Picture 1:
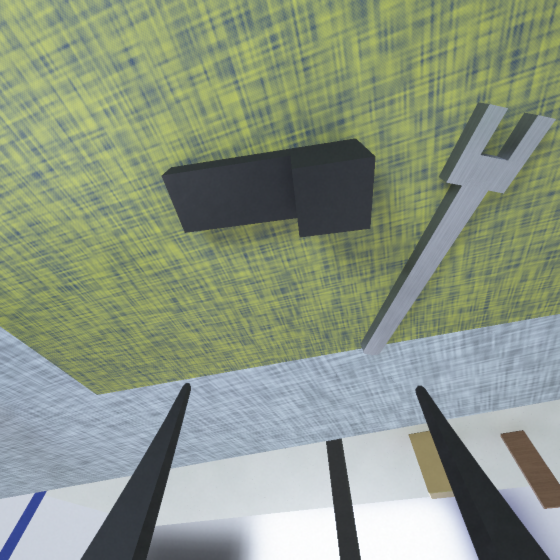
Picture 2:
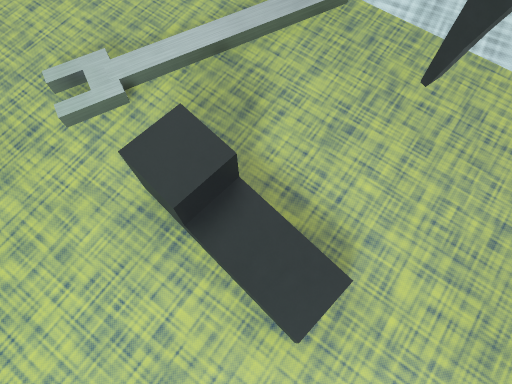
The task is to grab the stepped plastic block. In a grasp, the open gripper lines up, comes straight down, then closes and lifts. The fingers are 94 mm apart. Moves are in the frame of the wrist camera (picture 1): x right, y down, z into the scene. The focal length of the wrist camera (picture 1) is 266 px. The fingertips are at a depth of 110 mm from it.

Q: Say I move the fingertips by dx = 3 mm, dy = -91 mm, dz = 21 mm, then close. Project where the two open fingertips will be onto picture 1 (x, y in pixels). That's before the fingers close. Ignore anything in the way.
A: (211, 184) and (401, 186)

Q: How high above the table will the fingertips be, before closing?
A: 47 mm

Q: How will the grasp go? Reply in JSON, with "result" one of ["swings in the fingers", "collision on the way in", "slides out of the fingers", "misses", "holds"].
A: {"result": "misses"}
